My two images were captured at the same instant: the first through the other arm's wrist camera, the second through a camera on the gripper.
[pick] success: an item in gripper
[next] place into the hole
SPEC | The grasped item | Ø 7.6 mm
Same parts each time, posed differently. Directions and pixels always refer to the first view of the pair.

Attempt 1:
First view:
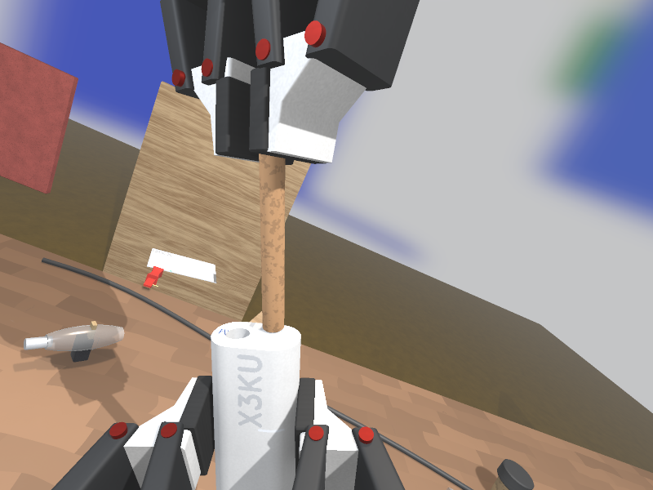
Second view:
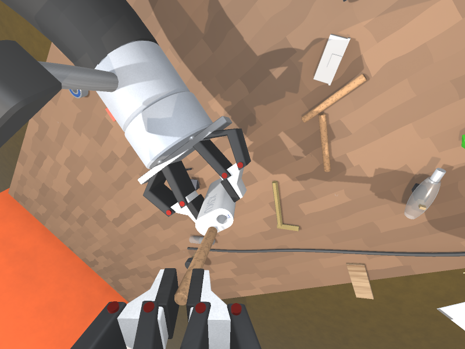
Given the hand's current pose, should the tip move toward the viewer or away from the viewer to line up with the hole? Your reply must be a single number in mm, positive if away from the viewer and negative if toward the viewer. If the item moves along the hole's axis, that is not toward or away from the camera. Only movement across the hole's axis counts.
-1.2
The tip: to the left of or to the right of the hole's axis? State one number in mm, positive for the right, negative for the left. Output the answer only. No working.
12.2
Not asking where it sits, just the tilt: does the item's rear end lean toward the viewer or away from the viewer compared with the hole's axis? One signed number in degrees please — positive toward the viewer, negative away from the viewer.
7
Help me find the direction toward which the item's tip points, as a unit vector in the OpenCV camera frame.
[-0.05, 0.93, 0.37]

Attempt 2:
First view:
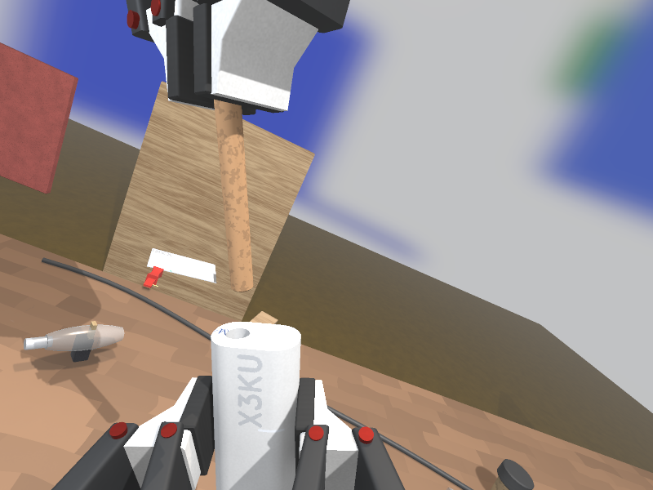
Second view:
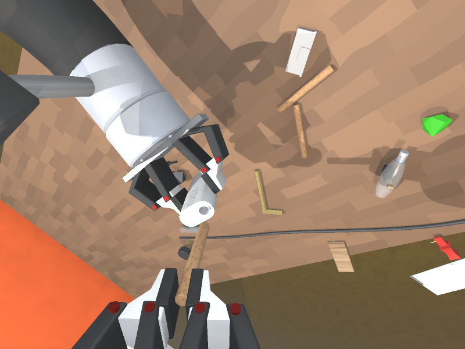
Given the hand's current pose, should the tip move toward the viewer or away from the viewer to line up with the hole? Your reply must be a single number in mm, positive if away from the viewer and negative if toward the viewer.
-4.1
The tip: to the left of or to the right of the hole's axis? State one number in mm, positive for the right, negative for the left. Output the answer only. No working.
1.7
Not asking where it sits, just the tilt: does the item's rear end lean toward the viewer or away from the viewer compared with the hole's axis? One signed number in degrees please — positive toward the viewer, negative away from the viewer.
6
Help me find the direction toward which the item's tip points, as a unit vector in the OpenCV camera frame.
[-0.01, 0.94, 0.35]

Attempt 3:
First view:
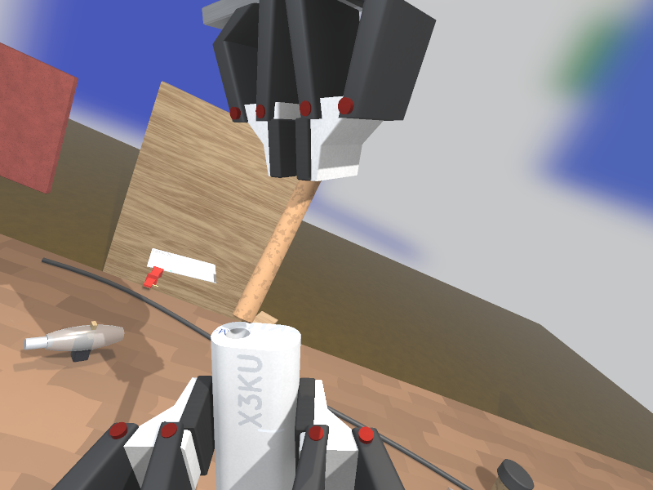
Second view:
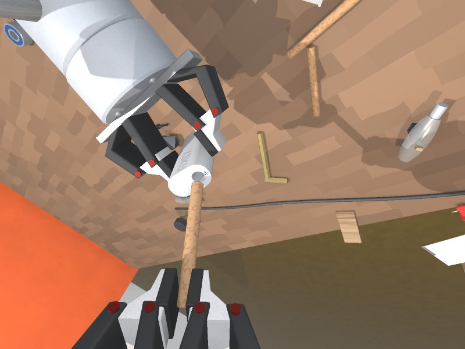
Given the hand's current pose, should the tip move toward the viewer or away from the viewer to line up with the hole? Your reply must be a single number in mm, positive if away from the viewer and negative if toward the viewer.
-1.0
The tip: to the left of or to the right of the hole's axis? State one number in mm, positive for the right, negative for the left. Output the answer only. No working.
1.4
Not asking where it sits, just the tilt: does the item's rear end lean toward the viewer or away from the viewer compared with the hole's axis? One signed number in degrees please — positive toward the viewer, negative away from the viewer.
-20
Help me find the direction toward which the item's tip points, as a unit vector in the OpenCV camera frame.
[-0.41, 0.89, -0.19]

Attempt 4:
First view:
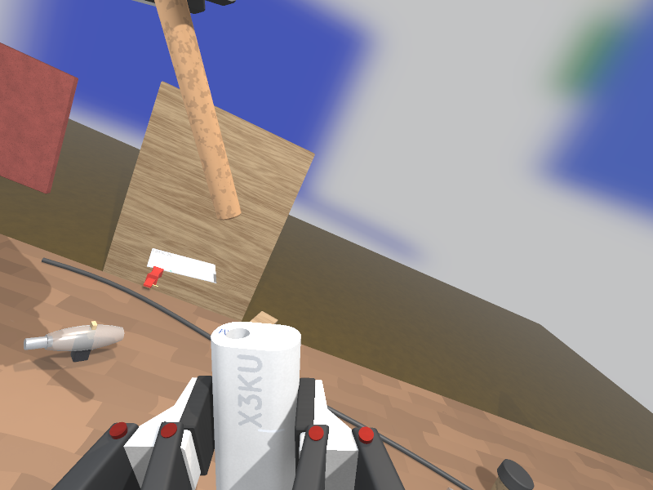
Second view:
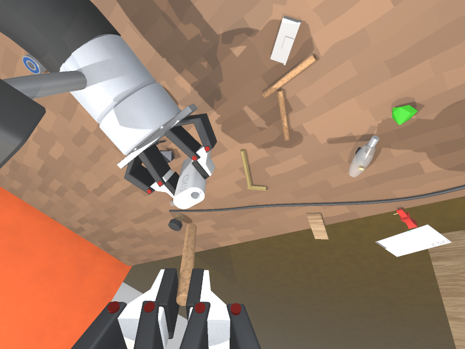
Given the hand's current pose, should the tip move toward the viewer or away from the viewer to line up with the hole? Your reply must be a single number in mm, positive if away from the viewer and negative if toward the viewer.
0.4
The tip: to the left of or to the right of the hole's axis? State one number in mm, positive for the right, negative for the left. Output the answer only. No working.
-2.0
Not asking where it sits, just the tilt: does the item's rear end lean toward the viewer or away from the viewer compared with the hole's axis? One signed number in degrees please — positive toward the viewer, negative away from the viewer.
6
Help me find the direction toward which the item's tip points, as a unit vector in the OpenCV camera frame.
[0.15, 0.91, 0.39]

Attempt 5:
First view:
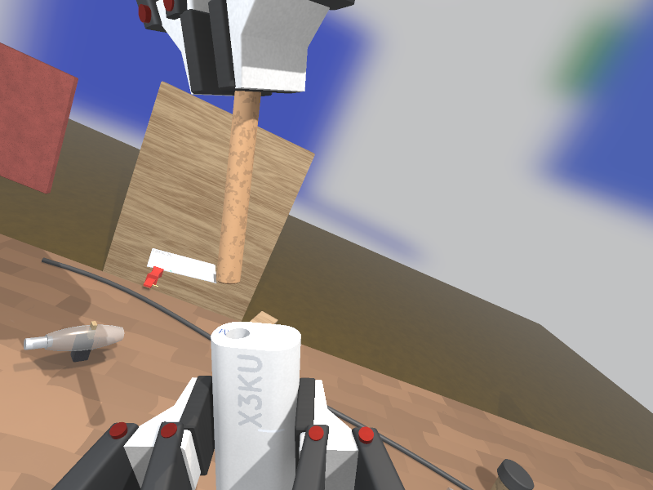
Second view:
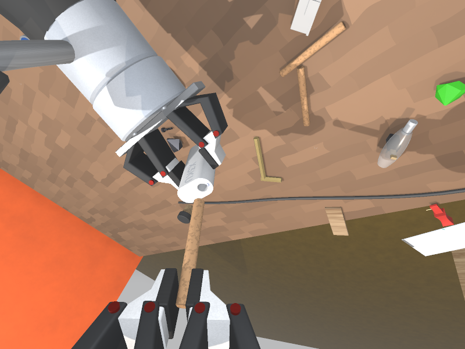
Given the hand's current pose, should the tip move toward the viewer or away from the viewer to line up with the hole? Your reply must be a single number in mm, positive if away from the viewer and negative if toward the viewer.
2.1
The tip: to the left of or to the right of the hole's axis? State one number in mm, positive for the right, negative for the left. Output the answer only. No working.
-2.8
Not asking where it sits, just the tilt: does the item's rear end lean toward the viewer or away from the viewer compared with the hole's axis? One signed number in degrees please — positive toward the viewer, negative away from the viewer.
-4
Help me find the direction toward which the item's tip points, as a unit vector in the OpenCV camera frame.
[-0.14, 0.98, 0.14]
